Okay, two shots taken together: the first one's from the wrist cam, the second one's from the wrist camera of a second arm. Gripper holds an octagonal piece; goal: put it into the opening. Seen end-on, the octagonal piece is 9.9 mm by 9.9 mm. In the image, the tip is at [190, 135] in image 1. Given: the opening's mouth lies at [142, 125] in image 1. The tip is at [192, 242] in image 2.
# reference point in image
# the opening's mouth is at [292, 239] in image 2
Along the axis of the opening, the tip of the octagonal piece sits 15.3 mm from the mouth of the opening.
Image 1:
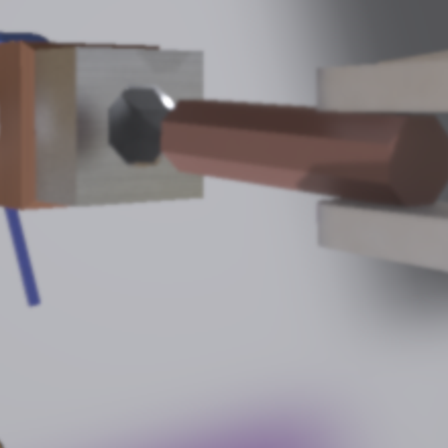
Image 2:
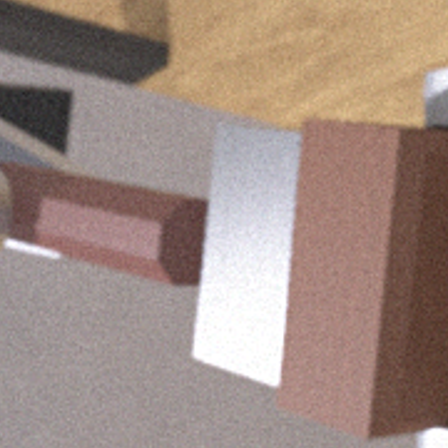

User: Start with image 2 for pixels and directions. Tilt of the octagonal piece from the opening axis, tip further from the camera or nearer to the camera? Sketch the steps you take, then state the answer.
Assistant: Tip at [192, 242]
30 mm back along its center line: [42, 207]
If it were straight, that would be at [51, 208]
The difference has a component of 9.0 px nearer to the camera
At about 6.55 px/mm, that's 9.0 / 6.55 = 1.4 mm
Its back end leans asin(1.4 / 30) = 3° that way, so its tip points further from the camera
Final answer: Further
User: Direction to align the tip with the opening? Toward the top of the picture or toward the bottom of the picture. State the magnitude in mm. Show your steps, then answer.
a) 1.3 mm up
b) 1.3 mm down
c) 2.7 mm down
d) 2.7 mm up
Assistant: Tip at [192, 242], opening at [292, 239]
Gap along the axis ≈ 15.3 mm
Pushed straight in, it lands at [283, 264]
Its miss has a component of 26.4 px toward the bottom of the picture
Scale that way ≈ 9.65 px/mm
Offset = 26.4 / 9.65 = 2.7 mm
Final answer: d
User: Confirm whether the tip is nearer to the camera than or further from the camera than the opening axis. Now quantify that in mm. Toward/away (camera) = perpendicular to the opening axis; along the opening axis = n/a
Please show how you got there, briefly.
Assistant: Image 2: tip at [192, 242], opening at [292, 239]
Image 1: tip at [190, 135], opening at [142, 125]
Let g be the gap along the axis, d the offset away from image 2's camera, and s the offset downward in image 2
s ≈ 2.7 mm
In image 2 it looks 10.9 mm out along the axis: 0.69 g - 0.73 d + 0.01 s = 10.9
In image 1 it looks 1.1 mm across the axis (down is positive): -0.98 d + 0.22 s = 1.1
Solving: g = 15.2 mm, d = -0.5 mm
Final answer: Nearer, 0.5 mm
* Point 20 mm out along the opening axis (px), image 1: [227, 128]
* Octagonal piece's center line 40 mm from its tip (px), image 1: [418, 161]
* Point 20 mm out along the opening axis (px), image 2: [176, 214]
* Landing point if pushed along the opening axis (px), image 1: [128, 132]
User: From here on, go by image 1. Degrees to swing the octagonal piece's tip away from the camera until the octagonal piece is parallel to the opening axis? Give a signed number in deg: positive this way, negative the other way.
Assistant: 0
